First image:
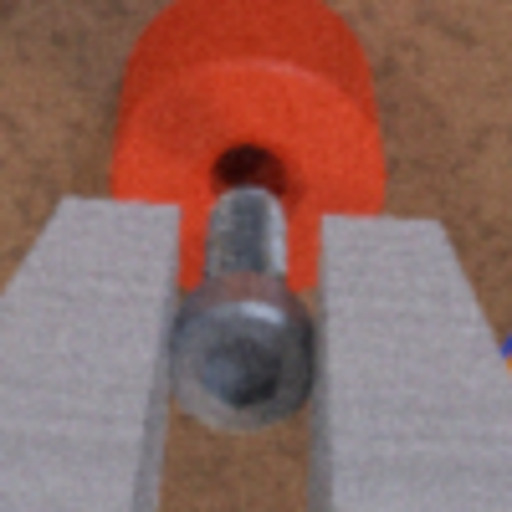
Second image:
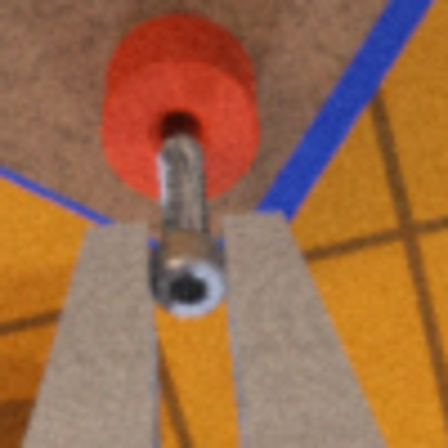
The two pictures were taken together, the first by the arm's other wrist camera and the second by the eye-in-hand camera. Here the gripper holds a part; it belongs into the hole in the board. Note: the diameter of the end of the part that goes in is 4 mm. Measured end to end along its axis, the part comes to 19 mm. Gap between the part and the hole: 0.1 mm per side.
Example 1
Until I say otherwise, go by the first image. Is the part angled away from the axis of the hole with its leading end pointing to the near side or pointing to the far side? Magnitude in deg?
9° to the far side

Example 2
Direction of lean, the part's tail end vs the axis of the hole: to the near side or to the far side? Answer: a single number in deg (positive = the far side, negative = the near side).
-9

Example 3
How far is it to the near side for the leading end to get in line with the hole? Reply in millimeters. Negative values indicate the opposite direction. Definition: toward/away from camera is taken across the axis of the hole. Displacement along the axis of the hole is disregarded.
0.0

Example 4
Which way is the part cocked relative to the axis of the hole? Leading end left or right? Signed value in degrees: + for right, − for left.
1
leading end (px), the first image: [246, 222]
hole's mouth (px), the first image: [247, 187]
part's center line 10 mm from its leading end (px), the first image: [244, 294]
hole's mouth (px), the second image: [180, 134]
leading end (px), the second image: [181, 153]
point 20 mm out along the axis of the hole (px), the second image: [181, 241]
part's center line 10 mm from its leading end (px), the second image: [185, 221]
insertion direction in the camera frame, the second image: [0.11, -0.48, 0.87]
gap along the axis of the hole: 3.9 mm
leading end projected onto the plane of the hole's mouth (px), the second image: [181, 134]
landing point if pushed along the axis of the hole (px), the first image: [246, 187]
